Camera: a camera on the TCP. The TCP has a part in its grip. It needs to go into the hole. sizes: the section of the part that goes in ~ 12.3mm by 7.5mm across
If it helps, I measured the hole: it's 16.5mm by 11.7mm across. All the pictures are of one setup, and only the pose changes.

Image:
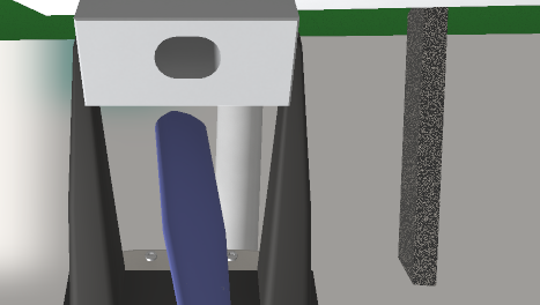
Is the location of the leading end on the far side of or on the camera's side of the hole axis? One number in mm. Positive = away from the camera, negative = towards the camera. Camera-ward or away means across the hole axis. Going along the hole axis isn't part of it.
8.3

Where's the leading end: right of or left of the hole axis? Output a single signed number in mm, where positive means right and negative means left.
-1.5

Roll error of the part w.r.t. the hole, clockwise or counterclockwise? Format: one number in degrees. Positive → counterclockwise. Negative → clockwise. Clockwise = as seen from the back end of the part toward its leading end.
-19.3

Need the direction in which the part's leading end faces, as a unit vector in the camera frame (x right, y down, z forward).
[-0.09, -0.62, 0.78]

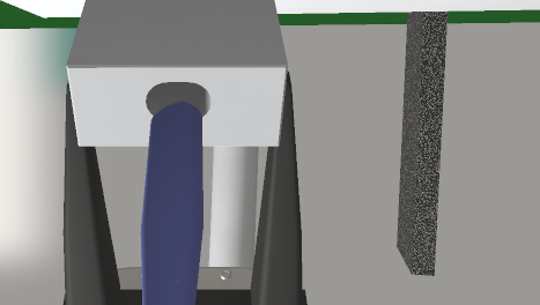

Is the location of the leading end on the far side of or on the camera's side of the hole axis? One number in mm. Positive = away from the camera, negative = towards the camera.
-4.3

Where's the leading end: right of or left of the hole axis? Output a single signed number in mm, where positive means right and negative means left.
-0.3

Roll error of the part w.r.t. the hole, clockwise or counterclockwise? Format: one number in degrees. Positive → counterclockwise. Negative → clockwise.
21.7

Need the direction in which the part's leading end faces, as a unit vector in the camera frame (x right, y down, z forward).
[0.00, -0.65, 0.76]

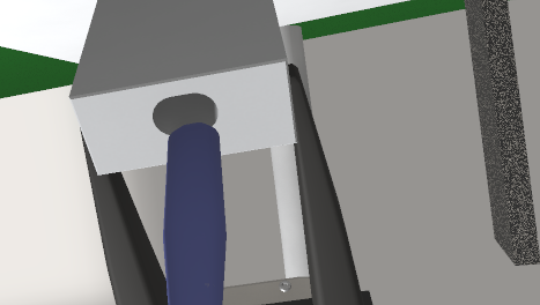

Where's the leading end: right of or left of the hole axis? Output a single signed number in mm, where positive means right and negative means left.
2.1

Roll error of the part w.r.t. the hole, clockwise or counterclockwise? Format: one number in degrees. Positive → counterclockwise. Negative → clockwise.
-0.2

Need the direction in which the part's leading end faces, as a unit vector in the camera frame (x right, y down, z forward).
[-0.01, -0.58, 0.81]

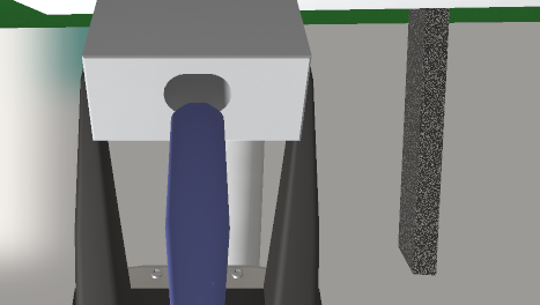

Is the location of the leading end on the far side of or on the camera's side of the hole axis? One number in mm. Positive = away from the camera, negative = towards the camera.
0.0

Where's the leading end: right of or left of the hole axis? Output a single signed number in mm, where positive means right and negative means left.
0.0

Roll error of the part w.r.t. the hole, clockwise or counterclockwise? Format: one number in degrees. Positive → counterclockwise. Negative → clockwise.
0.0

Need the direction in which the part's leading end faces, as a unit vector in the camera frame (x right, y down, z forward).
[0.00, -0.65, 0.76]

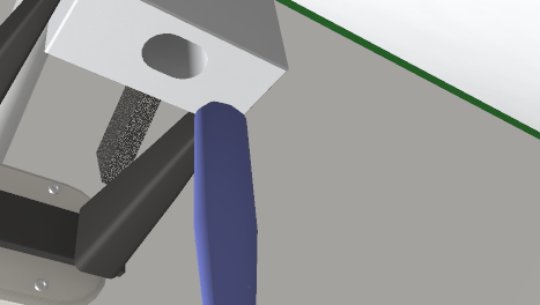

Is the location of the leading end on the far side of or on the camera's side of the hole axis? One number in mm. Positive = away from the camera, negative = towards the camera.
7.0

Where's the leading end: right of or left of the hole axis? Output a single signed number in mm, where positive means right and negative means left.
9.6

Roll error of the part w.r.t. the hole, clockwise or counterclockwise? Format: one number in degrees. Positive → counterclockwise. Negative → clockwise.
17.2

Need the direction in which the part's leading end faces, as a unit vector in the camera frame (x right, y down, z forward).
[0.00, -0.65, 0.76]

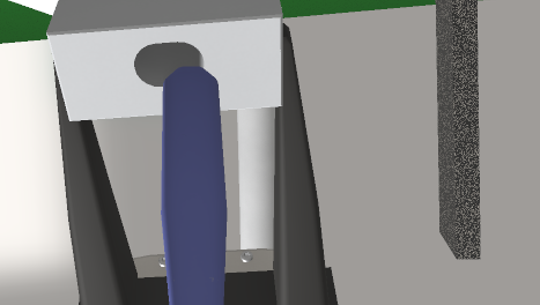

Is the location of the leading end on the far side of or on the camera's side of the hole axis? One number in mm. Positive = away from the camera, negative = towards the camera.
-2.4

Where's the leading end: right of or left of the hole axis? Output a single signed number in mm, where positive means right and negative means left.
4.9

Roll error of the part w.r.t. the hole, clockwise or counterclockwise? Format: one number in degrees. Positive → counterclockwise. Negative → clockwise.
-4.9

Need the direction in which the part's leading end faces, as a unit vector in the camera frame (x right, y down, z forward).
[-0.03, -0.76, 0.65]

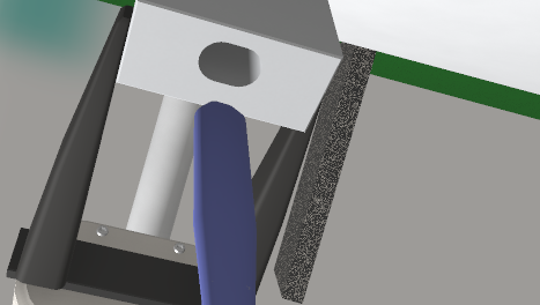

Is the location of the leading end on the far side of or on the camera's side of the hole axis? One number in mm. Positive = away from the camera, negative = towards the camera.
1.2

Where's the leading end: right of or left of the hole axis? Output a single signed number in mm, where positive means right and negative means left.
-2.6

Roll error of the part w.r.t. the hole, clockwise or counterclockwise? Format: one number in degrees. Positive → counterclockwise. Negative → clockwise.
-2.6

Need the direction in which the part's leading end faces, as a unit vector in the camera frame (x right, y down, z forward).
[0.00, -0.65, 0.76]

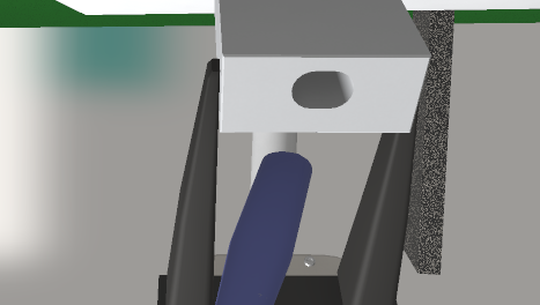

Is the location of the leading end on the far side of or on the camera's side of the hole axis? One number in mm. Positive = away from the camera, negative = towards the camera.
1.4

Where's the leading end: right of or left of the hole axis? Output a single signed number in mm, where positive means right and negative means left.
-12.0

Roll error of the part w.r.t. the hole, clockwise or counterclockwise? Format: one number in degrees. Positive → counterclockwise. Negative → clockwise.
0.2

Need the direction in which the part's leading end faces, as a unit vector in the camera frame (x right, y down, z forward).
[0.26, -0.47, 0.84]
